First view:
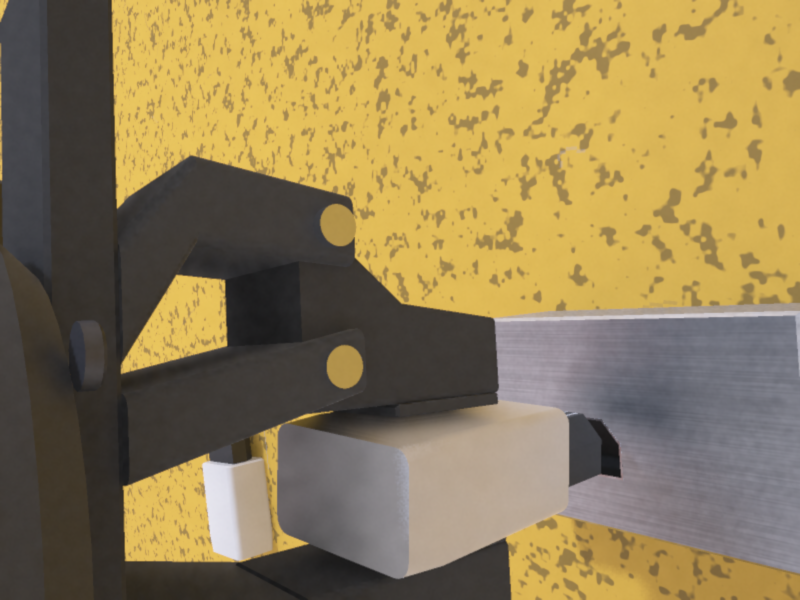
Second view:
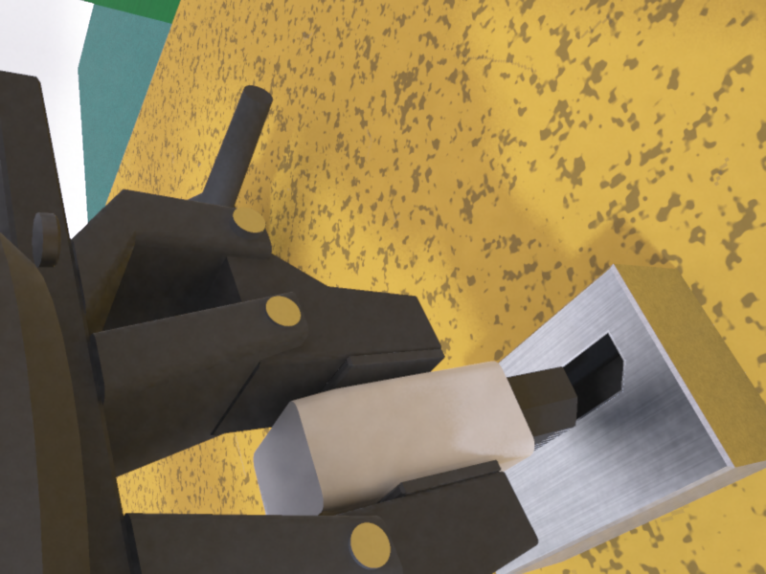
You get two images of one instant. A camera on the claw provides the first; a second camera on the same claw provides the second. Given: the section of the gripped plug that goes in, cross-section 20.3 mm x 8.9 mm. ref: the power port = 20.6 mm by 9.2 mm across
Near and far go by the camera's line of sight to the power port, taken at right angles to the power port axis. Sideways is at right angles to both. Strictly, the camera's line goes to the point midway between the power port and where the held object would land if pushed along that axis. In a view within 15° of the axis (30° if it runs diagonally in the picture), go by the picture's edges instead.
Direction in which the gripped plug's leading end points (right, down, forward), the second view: [0.86, -0.08, 0.50]
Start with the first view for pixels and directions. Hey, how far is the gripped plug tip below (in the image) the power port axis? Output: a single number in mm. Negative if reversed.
-2
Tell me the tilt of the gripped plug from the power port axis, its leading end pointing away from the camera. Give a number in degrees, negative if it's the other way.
8
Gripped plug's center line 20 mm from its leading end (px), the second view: (440, 440)
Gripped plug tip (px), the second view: (539, 416)
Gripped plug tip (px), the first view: (544, 435)
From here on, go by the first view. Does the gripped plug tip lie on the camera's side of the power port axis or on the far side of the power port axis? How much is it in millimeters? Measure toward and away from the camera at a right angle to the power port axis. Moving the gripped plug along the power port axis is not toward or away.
4 mm to the camera's side
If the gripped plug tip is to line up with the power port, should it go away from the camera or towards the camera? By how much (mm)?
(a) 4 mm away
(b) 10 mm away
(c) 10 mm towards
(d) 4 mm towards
a
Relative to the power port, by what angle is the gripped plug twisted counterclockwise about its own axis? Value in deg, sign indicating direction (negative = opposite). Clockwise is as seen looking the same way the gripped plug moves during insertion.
-3
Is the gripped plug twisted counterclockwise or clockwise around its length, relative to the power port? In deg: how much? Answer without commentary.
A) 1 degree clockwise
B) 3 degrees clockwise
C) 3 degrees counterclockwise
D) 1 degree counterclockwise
B
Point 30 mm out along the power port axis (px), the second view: (446, 396)
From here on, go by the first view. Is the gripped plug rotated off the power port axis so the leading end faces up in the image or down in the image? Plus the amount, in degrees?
0 degrees
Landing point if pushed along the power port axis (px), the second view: (577, 411)
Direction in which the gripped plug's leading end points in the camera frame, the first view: [0.68, -0.01, 0.73]
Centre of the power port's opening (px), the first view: (567, 442)
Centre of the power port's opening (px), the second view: (579, 386)
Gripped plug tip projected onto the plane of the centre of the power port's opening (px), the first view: (579, 424)
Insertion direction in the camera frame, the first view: [0.77, -0.06, 0.64]
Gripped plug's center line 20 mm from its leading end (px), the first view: (469, 456)
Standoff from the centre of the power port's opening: 10 mm
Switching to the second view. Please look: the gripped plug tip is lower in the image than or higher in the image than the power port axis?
Lower
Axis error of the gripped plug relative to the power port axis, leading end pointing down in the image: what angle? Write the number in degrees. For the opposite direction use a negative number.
-6
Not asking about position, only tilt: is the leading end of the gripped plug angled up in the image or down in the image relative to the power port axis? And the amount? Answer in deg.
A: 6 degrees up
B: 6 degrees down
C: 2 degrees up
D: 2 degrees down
A
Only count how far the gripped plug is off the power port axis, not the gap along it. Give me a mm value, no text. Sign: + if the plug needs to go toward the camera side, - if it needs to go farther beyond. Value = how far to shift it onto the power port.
1
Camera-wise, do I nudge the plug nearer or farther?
nearer
